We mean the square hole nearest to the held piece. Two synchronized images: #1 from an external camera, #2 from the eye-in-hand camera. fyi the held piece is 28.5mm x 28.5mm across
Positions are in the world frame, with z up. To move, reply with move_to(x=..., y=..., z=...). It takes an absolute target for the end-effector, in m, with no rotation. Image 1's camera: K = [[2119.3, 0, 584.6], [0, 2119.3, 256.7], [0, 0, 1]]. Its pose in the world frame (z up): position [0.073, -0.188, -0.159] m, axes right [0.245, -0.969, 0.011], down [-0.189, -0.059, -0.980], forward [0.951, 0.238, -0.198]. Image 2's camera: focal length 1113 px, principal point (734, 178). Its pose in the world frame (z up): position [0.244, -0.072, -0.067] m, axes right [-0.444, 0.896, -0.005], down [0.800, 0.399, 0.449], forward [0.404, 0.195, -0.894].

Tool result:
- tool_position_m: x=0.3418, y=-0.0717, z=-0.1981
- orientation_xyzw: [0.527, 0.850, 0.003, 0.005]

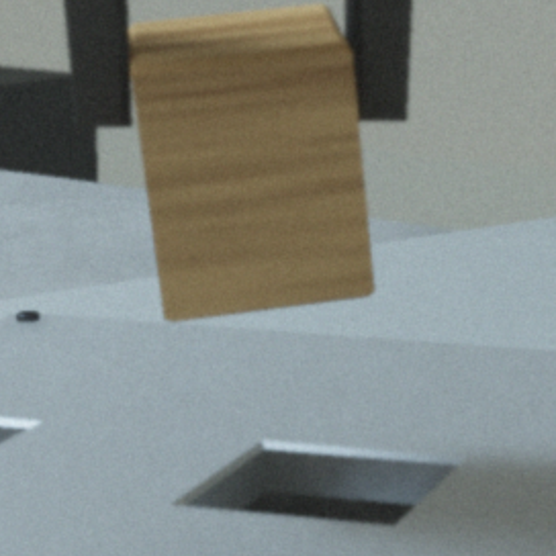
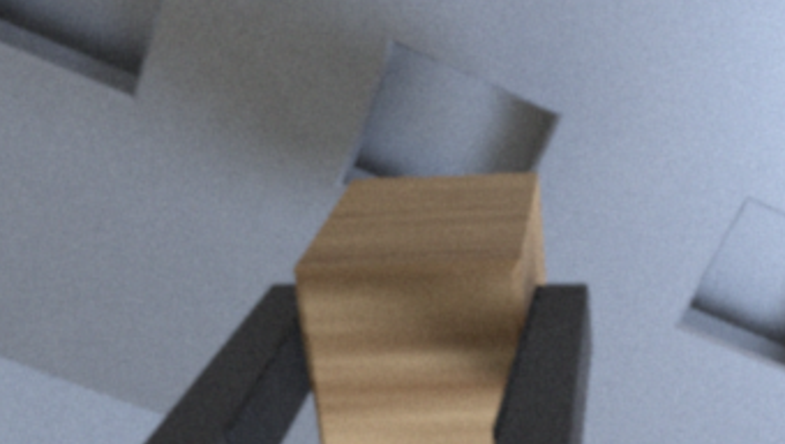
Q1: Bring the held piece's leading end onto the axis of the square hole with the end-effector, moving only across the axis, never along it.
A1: move_to(x=0.3405, y=-0.0809, z=-0.1981)
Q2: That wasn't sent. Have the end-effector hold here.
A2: move_to(x=0.3418, y=-0.0717, z=-0.1981)
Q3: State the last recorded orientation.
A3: [0.527, 0.850, 0.003, 0.005]
